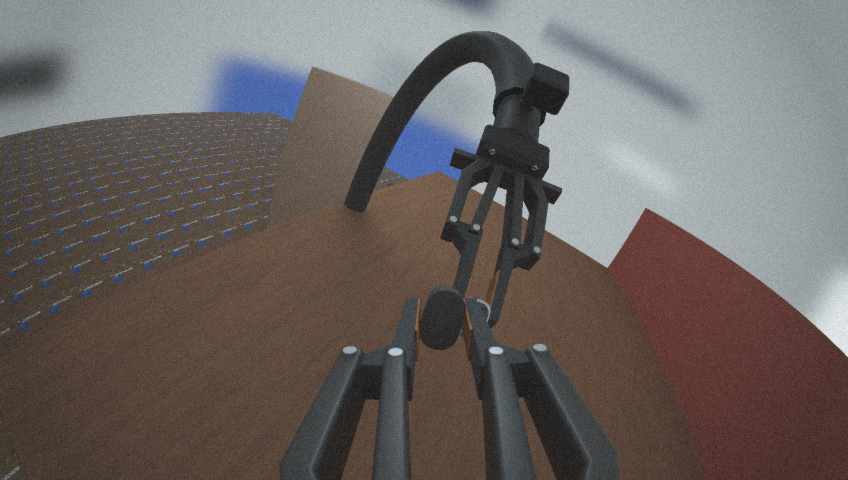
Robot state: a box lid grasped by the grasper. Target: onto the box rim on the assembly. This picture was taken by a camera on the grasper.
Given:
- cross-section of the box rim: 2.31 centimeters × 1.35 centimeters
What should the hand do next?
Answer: Tilt the box lid's tail end 7° toward the top of the picture, pivoting on its leading end. Twist it 2° clockwise, as seen from its tail end. Shift the box lid 17.3 mm right and 5.4 mm toward the bottom of the picture. Then push it straight on.
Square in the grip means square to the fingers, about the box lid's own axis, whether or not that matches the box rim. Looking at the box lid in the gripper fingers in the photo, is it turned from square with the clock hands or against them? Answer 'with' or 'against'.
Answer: with
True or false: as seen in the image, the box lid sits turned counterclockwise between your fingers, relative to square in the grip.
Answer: False
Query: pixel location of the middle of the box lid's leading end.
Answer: (441, 311)
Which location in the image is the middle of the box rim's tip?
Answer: (474, 321)
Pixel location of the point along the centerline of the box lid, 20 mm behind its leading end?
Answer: (442, 320)
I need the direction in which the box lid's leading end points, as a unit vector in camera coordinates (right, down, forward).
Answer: [0.02, 0.04, 1.00]
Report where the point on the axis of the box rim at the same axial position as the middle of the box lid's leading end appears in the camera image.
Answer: (475, 322)
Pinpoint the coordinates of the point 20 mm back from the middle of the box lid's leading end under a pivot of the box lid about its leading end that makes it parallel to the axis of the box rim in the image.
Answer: (443, 315)
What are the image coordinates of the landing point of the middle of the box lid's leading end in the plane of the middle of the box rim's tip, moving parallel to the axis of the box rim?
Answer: (440, 311)
